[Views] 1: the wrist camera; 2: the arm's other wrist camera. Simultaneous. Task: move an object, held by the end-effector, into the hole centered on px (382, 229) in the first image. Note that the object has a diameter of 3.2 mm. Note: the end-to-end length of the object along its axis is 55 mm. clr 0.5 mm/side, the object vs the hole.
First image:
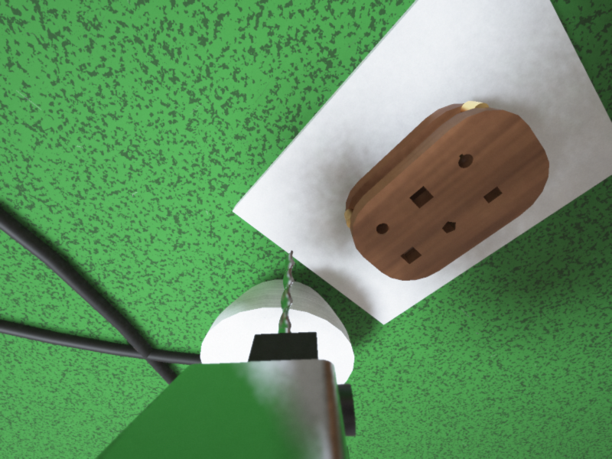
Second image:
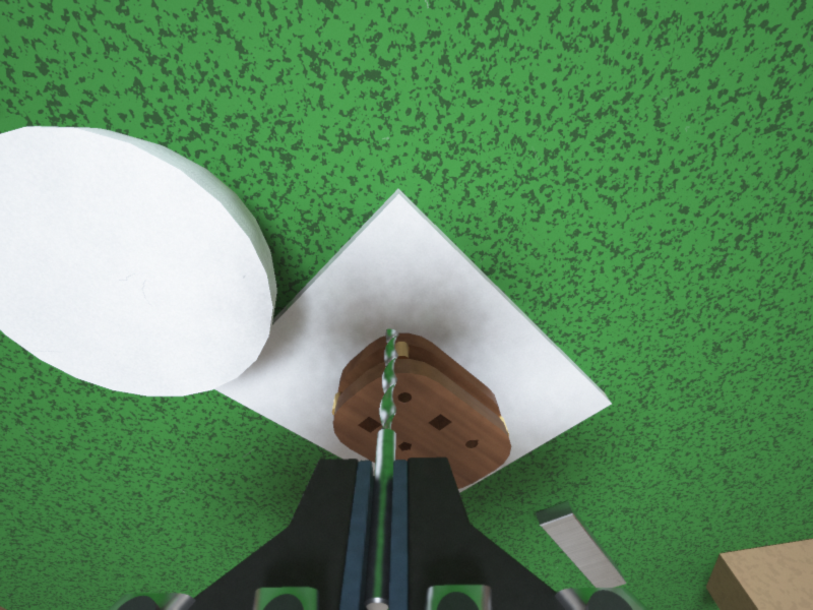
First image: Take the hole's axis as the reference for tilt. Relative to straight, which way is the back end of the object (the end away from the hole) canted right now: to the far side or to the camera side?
Far side
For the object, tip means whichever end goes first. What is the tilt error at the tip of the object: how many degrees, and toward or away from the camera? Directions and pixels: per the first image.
2.3° toward the camera
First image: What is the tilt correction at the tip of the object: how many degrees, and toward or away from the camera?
2.3° away from the camera
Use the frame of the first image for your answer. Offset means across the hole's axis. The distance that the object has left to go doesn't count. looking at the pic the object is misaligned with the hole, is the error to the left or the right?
to the left
